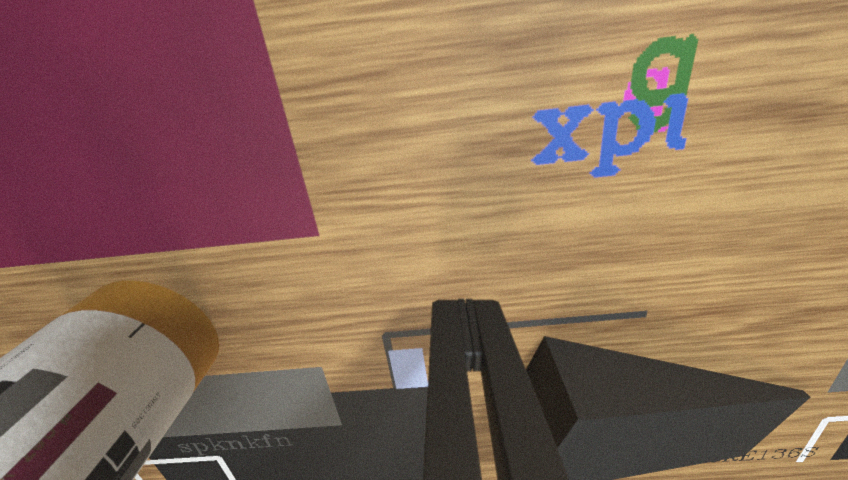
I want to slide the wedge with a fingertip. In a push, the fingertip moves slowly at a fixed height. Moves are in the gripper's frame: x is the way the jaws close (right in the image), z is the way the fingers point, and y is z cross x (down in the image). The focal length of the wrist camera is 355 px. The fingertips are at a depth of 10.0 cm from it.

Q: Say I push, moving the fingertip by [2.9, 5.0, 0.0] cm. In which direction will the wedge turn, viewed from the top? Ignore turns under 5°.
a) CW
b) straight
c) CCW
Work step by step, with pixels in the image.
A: The push goes from [464, 306] to [541, 421].
In the image, it goes mostly down.
The center of mass is at [631, 417]. Projected to the push's height, it's at [635, 423].
The push's line passes left of the center of mass.
Pushing down, left of the center of mass, turns it counterclockwise.
Answer: c

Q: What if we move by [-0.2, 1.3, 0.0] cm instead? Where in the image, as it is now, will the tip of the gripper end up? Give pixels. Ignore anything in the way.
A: [456, 340]

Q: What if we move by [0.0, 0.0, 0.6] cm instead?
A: [462, 294]

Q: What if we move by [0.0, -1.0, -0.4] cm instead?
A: [467, 287]

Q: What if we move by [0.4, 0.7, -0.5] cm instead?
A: [480, 337]
